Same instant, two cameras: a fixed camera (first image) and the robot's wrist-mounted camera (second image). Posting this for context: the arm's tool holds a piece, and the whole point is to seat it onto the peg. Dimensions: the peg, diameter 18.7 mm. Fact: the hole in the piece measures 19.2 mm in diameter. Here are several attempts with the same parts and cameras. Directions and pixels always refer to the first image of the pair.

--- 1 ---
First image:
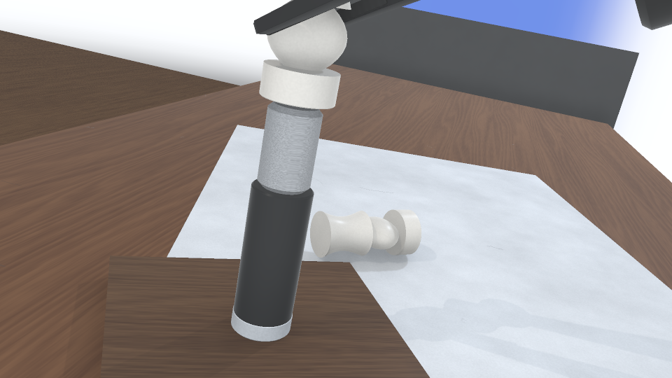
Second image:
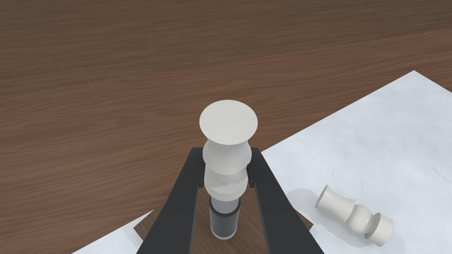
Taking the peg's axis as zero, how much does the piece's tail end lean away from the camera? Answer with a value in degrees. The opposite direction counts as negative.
0
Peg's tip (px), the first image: (296, 105)
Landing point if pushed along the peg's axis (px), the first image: (296, 105)

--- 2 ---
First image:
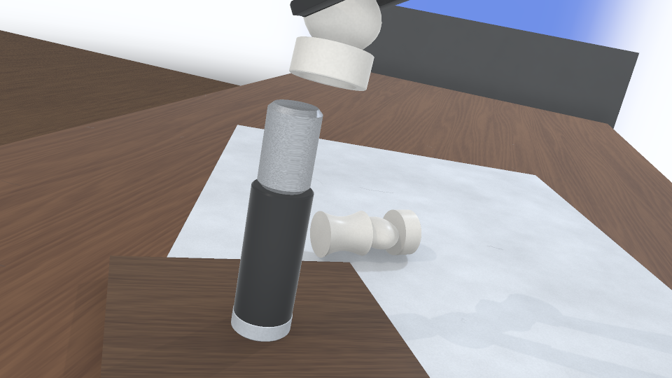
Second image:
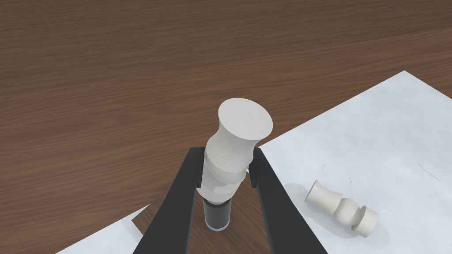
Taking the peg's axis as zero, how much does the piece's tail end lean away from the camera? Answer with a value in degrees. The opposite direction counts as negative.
+14
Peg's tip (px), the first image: (296, 105)
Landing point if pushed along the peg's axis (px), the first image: (321, 112)

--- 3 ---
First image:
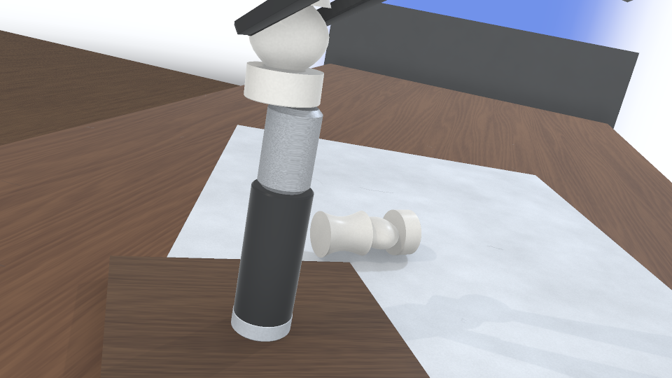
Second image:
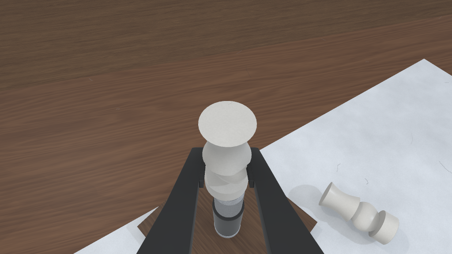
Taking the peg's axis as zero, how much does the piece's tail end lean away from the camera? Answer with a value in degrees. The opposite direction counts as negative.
+1
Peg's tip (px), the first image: (296, 105)
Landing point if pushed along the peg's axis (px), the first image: (281, 101)

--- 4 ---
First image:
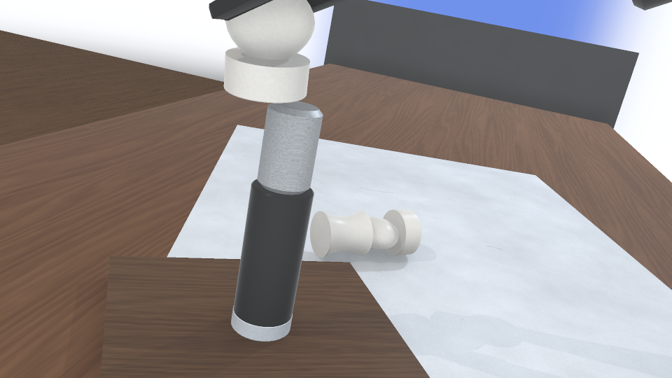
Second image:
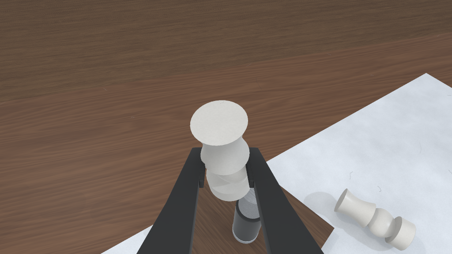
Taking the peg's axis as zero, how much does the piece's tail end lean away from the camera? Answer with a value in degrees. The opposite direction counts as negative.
-6
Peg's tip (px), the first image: (296, 105)
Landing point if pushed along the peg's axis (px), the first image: (263, 107)

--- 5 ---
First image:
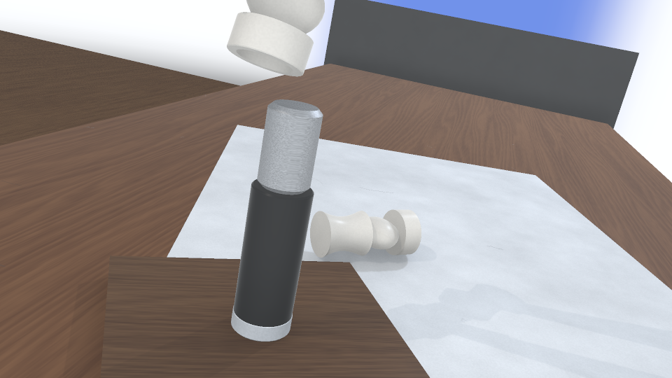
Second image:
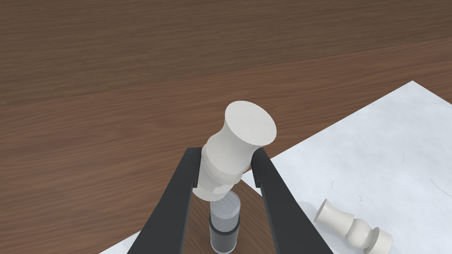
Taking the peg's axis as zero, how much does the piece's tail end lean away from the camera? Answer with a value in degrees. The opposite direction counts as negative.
+19
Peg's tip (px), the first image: (296, 105)
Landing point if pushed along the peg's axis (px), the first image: (259, 101)
